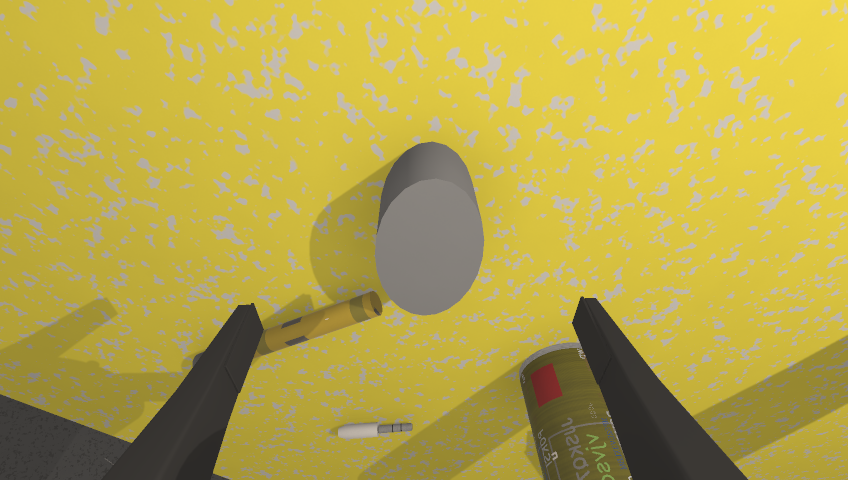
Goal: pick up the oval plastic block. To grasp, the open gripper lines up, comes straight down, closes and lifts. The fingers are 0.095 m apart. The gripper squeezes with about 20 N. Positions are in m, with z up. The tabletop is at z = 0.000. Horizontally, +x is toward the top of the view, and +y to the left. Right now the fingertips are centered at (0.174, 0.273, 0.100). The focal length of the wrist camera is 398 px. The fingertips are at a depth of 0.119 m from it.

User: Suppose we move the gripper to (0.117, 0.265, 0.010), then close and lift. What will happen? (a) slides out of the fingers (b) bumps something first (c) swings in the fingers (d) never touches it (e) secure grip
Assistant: e

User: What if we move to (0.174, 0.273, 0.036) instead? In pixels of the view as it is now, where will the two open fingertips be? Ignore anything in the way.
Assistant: (305, 201) and (527, 198)

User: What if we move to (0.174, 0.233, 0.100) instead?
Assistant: (392, 314) and (705, 307)
